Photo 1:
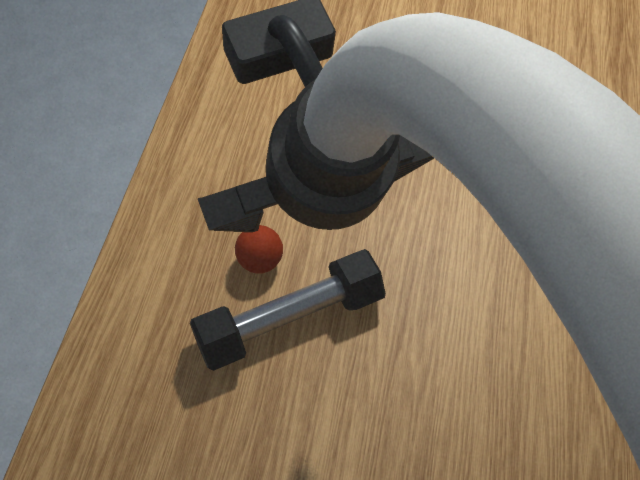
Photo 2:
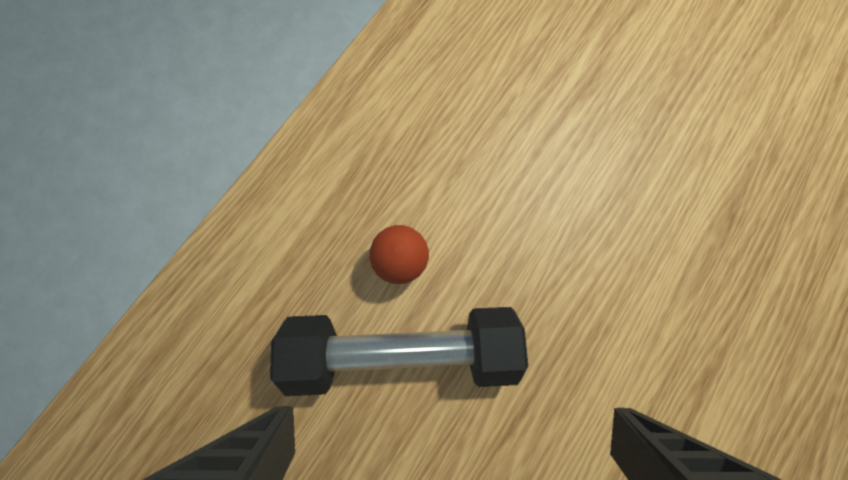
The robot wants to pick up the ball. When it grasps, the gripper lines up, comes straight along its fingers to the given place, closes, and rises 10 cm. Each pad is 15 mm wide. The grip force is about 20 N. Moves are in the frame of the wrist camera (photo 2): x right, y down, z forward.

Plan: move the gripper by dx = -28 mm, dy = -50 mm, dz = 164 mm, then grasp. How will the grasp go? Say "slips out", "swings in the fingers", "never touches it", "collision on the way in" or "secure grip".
secure grip

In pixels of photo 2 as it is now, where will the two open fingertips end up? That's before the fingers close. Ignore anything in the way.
[335, 246] and [459, 247]

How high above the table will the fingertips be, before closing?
29 mm

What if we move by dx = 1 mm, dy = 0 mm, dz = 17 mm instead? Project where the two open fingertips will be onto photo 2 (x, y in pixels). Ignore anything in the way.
[314, 403] and [587, 404]

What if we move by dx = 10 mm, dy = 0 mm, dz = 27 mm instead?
[347, 390] and [599, 392]
